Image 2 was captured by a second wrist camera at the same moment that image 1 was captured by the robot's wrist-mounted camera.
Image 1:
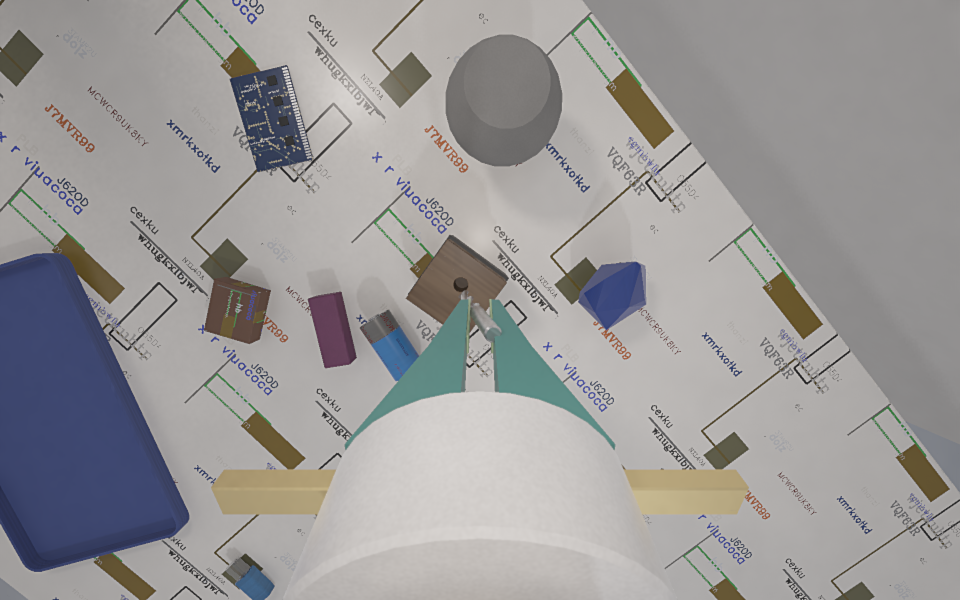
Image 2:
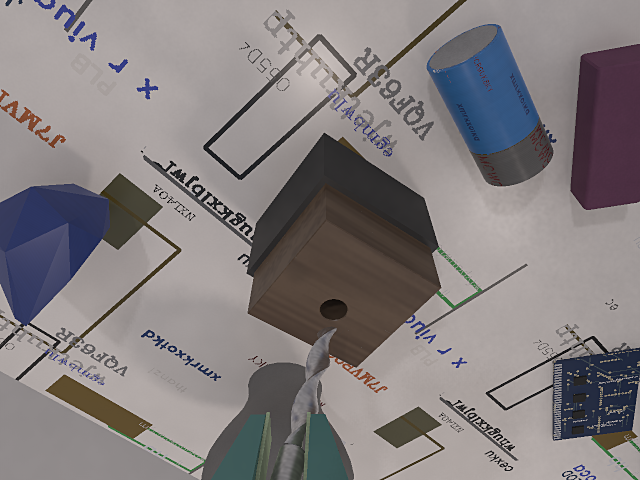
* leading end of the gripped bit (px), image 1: [463, 294]
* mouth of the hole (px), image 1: [460, 284]
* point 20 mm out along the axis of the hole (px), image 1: [459, 288]
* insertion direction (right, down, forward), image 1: [0.00, -0.16, 0.99]
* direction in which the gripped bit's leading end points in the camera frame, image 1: [-0.19, -0.21, 0.96]
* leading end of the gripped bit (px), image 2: [326, 331]
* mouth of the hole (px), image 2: [333, 310]
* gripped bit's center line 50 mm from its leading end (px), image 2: [288, 471]
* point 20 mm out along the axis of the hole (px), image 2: [334, 353]
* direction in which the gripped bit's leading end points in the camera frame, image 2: [0.19, -0.52, 0.83]
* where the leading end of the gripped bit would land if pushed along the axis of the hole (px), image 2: [326, 301]
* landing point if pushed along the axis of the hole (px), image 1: [464, 291]

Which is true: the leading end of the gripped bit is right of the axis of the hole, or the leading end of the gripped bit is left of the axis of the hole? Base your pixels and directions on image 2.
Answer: left

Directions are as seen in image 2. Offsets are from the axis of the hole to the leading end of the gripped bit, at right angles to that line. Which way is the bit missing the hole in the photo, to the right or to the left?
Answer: It's missing it to the left.

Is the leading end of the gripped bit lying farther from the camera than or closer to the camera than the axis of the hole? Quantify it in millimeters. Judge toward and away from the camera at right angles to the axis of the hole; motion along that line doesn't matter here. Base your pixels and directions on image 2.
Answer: closer, 4.1 mm

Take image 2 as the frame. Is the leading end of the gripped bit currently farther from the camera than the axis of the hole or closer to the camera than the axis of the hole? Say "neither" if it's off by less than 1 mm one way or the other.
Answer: closer

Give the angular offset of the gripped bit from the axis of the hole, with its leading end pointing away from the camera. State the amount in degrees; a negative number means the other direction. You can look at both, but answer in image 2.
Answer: +3

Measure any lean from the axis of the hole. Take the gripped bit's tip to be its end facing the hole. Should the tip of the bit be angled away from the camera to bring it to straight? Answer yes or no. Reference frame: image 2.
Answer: no
